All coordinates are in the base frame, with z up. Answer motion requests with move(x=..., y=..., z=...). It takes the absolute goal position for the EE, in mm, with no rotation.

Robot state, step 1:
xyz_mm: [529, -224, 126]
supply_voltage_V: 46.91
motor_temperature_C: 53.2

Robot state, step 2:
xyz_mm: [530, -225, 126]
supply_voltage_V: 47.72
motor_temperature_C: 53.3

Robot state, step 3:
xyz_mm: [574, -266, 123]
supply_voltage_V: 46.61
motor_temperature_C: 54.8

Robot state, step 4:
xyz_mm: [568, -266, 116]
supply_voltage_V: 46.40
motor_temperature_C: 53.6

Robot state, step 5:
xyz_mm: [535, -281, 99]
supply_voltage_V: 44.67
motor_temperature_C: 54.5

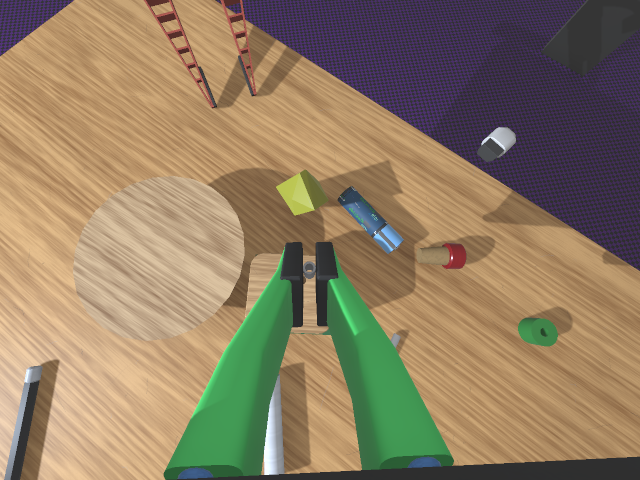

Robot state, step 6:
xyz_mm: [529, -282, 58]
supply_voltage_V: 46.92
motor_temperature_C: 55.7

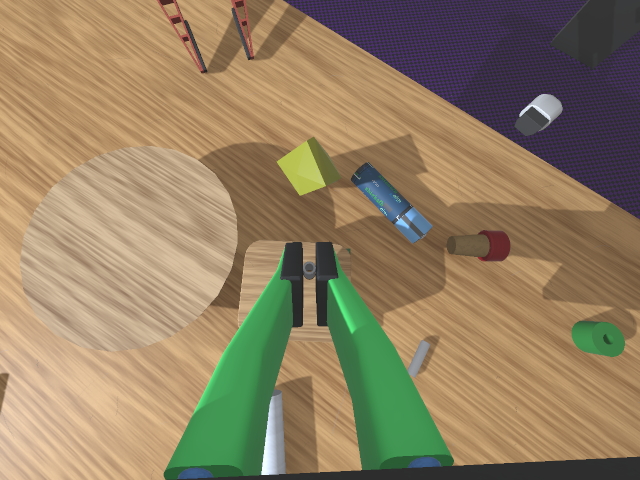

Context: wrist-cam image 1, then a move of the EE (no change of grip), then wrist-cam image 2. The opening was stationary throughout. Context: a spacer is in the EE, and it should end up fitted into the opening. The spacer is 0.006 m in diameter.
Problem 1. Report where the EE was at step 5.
[535, -281, 99]
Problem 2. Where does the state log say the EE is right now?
[529, -282, 58]
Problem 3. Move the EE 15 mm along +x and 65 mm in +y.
move(x=544, y=-217, z=58)
